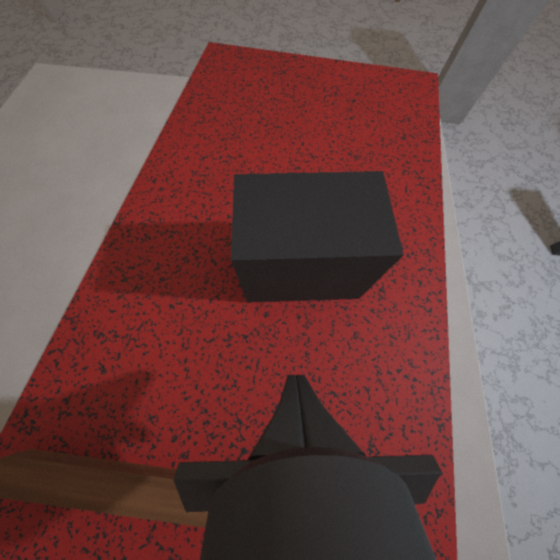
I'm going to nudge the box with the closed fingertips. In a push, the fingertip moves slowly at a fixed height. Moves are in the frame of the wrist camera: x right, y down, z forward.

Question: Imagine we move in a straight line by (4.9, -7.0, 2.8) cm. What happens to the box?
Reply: It slides, and turns counterclockwise by about 10° (seen from above).

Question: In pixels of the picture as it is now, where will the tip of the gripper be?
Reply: (370, 249)

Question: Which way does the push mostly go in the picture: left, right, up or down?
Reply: up

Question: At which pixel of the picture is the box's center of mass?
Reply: (305, 245)
